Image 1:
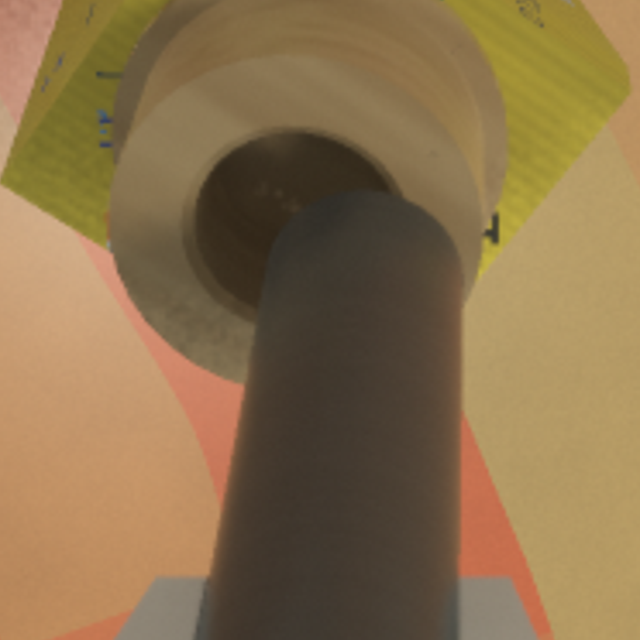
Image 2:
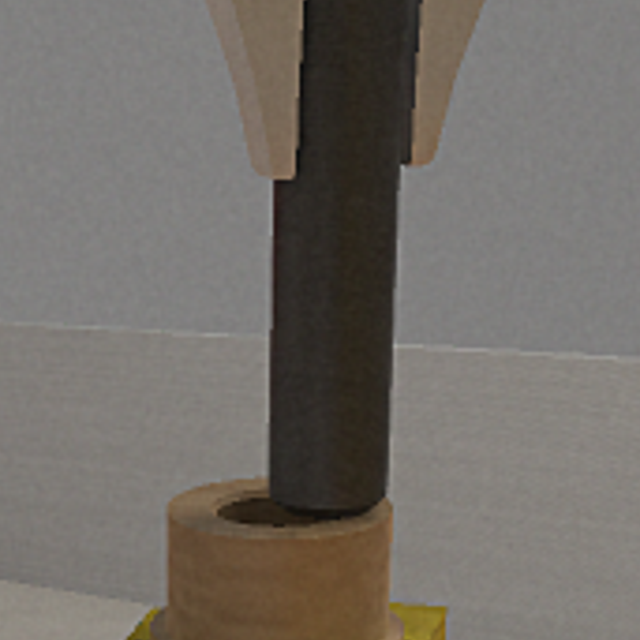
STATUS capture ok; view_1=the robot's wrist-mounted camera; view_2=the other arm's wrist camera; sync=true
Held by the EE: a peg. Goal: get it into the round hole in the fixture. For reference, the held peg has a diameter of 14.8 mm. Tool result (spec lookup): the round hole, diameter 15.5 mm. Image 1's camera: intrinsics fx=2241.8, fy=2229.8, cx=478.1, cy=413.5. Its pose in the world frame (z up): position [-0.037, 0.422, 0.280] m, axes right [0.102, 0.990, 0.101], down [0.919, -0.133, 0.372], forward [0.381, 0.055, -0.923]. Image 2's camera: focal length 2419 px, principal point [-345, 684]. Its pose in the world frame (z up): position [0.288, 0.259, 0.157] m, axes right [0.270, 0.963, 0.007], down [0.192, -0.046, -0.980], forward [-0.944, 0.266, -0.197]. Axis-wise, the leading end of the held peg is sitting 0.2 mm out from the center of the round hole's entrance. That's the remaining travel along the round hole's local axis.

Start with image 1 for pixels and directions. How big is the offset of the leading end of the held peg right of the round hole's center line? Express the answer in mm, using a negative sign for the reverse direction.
5.6
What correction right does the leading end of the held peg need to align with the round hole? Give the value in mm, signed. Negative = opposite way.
-5.6
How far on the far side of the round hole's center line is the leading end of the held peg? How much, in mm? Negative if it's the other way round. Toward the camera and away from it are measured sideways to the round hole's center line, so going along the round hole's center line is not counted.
2.2
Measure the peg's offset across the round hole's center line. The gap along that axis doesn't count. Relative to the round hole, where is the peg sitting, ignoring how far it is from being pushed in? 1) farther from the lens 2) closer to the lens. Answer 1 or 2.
1
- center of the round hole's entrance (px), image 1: [296, 232]
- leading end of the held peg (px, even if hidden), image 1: [366, 268]
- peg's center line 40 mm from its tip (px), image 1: [337, 561]
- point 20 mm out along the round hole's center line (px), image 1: [275, 358]
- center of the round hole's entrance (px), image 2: [278, 507]
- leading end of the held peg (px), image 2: [326, 507]
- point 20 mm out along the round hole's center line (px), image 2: [281, 353]
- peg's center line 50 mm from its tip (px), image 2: [338, 107]
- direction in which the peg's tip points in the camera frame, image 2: [0.07, 0.94, 0.34]
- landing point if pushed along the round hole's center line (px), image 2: [326, 508]
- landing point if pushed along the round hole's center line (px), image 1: [366, 267]
